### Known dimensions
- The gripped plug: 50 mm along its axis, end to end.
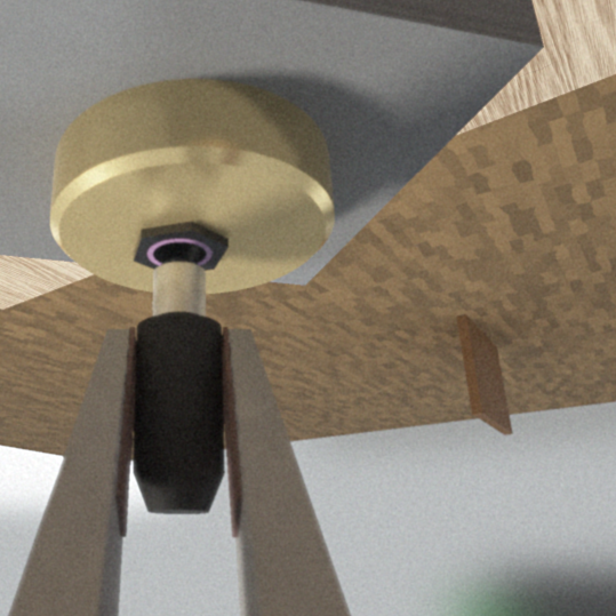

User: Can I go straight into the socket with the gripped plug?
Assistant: Yes. It's lined up and straight, so guide it straight in.
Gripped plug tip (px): [179, 266]
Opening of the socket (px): [179, 254]
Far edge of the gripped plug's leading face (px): [179, 274]
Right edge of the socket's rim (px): [206, 254]
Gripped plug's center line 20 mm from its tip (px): [179, 357]
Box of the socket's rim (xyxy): [152, 241, 206, 266]
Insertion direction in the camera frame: [0.01, -0.94, 0.34]
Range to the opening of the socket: 13.3 cm
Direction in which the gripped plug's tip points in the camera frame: [0.01, -0.94, 0.34]
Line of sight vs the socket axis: 62.5°
